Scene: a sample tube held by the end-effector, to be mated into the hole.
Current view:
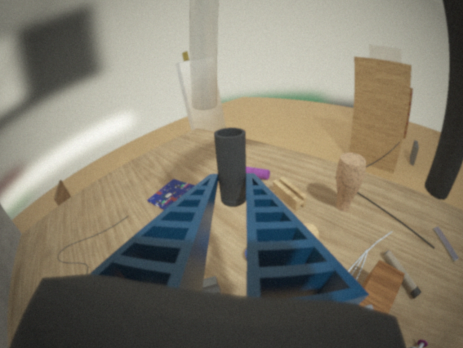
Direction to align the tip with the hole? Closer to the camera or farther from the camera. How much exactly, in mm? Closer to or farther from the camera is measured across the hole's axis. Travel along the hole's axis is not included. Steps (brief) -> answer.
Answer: Tip at [204, 106], hole at [229, 132]
Gap along the axis ≈ 15.9 mm
Pushed straight in, it lands at [207, 138]
Its miss has a component of 4.0 px closer to the camera
Scale that way ≈ 0.67 px/mm
Offset = 4.0 / 0.67 = 6.0 mm
Answer: 6.0 mm farther
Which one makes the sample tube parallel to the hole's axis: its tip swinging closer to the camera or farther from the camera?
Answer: Closer
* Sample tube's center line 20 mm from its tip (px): [203, 63]
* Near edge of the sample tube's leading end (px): [204, 110]
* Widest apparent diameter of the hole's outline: 25 px
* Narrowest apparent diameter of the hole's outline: 8 px
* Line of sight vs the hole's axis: 71°
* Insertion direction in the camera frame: [0.03, 0.83, 0.55]
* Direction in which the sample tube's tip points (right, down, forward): [-0.04, 0.78, 0.62]
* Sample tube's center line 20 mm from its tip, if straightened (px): [201, 63]
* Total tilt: 6°
